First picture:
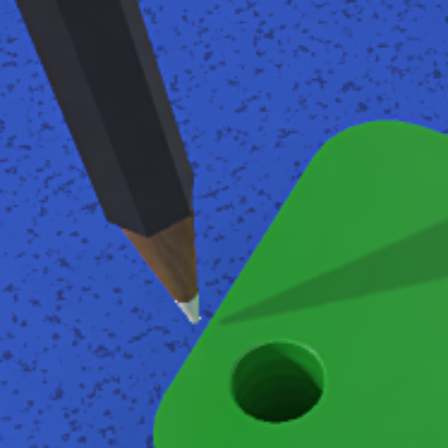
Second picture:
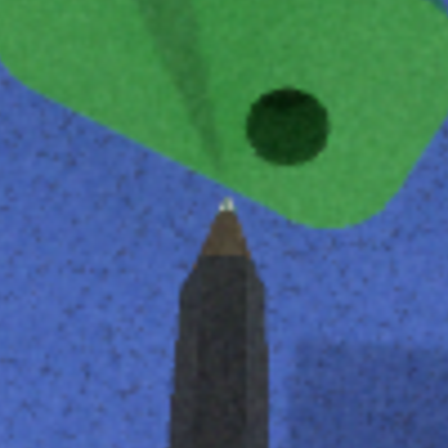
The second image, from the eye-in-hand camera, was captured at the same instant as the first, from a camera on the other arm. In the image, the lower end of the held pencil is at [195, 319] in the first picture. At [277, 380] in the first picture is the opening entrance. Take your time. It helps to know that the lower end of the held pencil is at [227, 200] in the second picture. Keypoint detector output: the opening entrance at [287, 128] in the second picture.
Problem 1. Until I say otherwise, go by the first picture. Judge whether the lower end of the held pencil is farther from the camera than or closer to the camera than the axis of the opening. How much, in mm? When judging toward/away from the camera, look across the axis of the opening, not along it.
8.6 mm farther
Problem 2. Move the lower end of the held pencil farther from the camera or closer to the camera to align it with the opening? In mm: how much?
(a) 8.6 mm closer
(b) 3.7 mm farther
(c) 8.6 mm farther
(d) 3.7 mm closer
a
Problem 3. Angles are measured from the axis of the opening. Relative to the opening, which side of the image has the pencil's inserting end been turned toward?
Right
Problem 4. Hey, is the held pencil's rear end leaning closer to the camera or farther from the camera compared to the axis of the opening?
farther
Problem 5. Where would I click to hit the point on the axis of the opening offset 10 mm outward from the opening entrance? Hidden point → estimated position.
[270, 332]
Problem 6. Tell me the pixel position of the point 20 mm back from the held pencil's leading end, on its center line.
[154, 209]
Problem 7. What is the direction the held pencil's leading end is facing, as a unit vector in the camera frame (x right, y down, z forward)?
[0.11, 0.52, 0.85]
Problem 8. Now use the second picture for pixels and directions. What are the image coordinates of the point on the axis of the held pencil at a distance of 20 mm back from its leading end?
[224, 280]
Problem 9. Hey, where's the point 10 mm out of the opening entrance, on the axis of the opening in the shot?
[290, 157]
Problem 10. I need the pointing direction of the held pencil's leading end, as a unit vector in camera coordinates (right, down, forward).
[-0.01, -0.60, 0.80]
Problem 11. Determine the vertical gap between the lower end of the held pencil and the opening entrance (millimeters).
2.1
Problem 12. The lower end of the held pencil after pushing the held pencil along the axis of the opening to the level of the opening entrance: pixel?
[227, 193]
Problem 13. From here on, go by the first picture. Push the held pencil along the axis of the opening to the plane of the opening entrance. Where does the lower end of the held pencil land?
[197, 329]
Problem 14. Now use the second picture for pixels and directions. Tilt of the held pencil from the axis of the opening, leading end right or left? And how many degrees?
1.8° right
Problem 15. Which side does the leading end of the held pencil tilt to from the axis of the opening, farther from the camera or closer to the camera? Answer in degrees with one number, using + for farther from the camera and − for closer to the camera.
-4.2
